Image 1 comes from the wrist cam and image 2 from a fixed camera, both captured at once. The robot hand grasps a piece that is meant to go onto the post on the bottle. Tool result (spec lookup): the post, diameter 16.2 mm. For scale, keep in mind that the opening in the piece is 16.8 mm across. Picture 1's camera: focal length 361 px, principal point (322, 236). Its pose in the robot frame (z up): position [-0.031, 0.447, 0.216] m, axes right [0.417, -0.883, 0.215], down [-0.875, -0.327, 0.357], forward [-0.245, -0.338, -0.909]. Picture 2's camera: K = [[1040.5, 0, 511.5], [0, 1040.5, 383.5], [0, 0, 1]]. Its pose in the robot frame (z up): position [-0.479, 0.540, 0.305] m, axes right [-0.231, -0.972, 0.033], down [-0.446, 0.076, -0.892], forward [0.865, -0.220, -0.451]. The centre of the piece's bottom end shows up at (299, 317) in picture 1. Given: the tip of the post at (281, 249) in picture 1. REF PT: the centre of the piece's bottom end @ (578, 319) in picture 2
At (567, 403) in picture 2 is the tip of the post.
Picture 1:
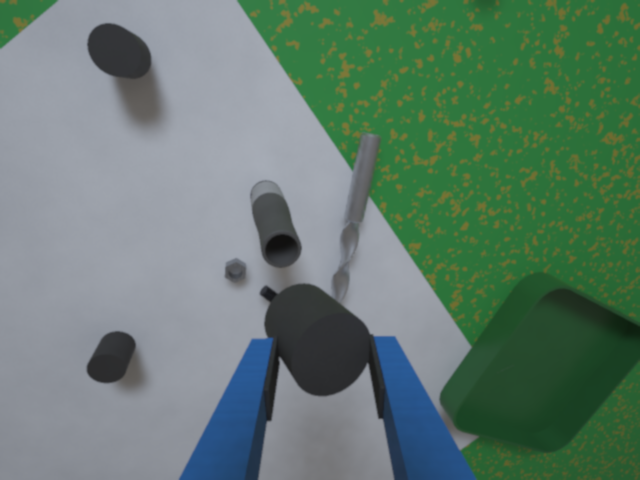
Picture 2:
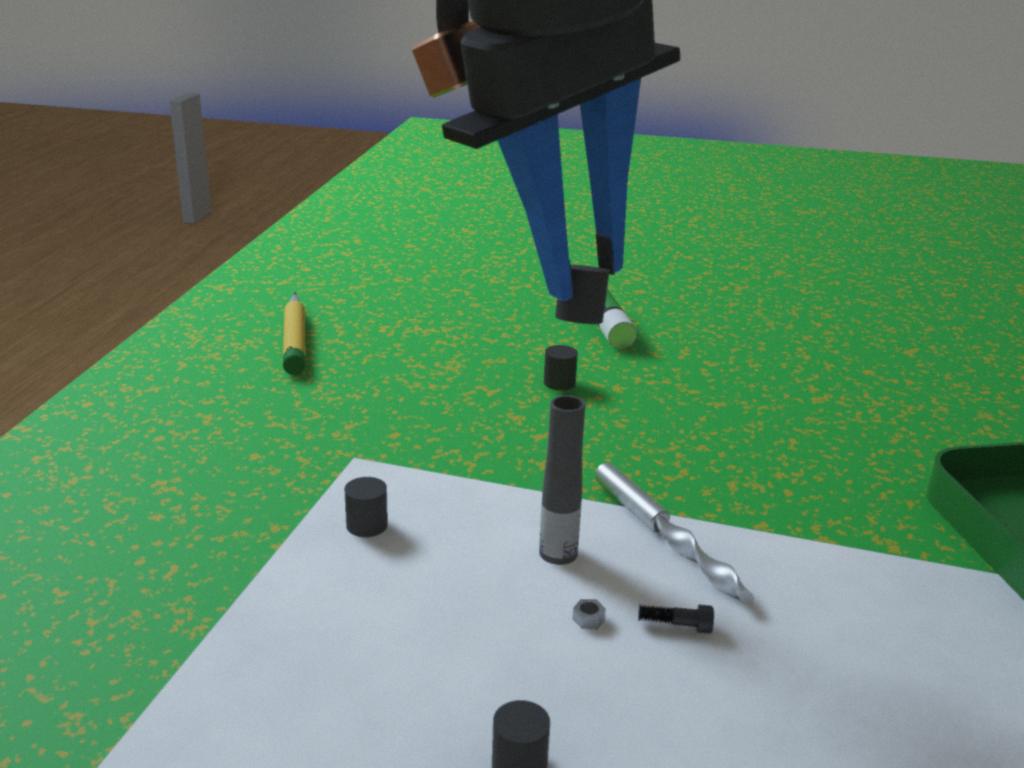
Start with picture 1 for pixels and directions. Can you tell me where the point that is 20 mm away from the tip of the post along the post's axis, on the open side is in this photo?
(288, 272)

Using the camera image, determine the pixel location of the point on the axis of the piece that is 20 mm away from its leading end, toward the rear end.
(328, 349)

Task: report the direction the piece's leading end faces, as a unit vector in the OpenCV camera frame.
[-0.42, -0.19, 0.89]

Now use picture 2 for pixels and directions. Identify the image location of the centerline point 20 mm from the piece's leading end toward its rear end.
(584, 274)

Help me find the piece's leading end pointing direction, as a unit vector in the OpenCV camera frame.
[-0.11, 0.97, 0.21]

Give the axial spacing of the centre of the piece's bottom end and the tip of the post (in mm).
43 mm

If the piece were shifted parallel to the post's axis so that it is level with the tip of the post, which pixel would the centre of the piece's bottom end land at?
(573, 406)

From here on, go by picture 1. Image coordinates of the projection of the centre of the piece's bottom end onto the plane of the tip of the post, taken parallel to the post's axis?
(282, 257)

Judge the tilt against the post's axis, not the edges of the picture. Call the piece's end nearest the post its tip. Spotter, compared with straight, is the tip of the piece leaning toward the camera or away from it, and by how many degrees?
Away from the camera, 5.8°

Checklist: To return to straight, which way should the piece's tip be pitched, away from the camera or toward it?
The tip should be pitched 5.8° toward the camera.

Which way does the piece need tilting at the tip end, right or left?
Right

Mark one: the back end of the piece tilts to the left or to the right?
right

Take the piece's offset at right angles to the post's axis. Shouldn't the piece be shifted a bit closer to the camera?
Yes

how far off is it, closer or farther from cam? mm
farther, 3 mm
